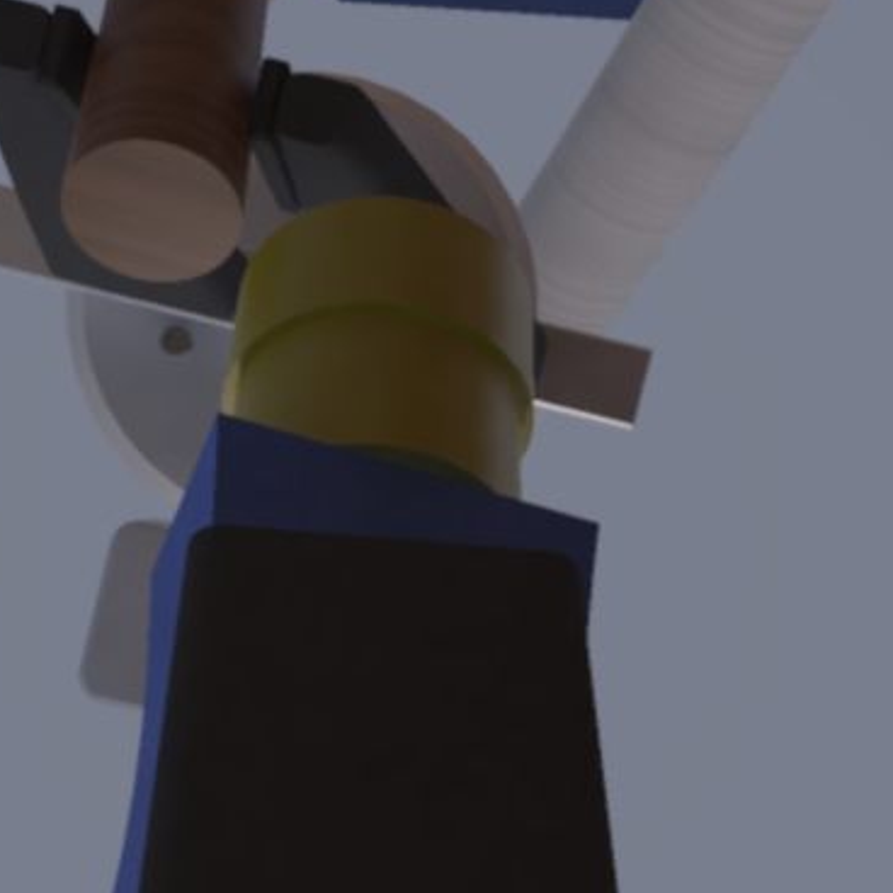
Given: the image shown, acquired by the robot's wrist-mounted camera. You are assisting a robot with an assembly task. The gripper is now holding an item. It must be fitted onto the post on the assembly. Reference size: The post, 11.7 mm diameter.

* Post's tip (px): (151, 214)
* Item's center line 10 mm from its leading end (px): (377, 426)
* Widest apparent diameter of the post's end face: 184 px
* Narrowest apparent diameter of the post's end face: 138 px
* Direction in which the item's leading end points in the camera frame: [0.05, -0.77, 0.64]
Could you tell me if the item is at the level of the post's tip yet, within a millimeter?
No
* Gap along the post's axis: 6.1 mm
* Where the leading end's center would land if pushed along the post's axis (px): (387, 247)
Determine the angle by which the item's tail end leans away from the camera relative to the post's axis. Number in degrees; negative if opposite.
-1.8
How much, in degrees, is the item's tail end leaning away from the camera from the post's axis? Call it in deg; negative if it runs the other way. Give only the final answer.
-1.8
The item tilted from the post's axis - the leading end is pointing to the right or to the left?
Right
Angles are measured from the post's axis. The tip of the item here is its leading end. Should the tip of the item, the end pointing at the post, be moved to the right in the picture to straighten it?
No
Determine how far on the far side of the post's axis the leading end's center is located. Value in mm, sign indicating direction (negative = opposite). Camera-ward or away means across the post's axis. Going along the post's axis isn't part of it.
0.5
